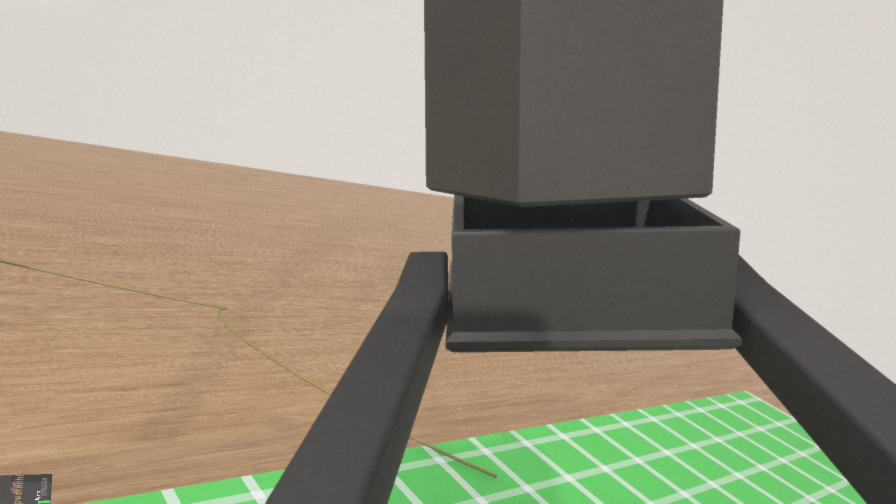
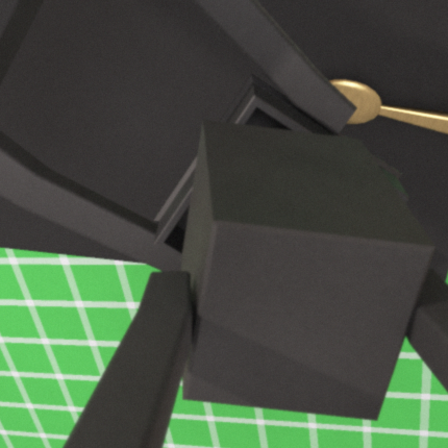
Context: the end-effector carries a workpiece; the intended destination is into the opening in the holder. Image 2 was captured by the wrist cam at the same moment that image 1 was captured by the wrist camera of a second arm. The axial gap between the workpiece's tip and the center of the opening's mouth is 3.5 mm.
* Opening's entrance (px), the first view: (573,203)
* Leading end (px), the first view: (558,193)
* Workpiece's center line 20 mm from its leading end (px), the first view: (560,96)
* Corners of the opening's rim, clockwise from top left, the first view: (463,186), (654,183), (724,225), (463,229)
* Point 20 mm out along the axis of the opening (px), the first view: (575,111)
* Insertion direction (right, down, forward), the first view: [0.02, 0.97, 0.26]
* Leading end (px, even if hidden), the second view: (266,201)
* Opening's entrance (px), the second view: (277,221)
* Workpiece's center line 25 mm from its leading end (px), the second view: (276,239)
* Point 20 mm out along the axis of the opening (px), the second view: (281,248)
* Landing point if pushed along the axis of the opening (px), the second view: (265,197)
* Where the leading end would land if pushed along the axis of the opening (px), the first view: (557,209)
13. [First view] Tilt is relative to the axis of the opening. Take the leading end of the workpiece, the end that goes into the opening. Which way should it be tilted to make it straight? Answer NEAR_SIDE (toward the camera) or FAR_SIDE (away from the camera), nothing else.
FAR_SIDE
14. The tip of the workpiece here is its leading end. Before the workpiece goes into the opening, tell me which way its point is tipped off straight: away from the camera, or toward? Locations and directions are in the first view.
Toward
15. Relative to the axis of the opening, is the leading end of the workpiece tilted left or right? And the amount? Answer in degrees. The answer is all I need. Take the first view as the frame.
0°
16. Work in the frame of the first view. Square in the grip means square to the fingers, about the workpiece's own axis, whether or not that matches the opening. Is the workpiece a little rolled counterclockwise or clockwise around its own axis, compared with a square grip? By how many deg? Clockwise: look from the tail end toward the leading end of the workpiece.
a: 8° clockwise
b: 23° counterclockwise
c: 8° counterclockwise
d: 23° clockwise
a
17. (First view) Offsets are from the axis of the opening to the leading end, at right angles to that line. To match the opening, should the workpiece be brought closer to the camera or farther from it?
Farther
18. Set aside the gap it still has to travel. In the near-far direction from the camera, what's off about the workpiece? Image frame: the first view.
It's too near the camera.
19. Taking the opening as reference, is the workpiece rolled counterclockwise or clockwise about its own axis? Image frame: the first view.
Counterclockwise
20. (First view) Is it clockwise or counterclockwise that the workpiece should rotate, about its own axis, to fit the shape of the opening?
Clockwise
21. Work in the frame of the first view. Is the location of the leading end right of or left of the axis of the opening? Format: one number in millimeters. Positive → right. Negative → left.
-3
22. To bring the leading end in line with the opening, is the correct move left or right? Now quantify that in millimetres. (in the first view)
3 mm right
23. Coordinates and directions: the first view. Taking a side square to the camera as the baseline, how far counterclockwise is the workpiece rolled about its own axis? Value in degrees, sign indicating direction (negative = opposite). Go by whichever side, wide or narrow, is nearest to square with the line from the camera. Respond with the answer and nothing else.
32
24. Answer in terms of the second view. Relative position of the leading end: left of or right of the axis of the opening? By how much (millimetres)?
2 mm left
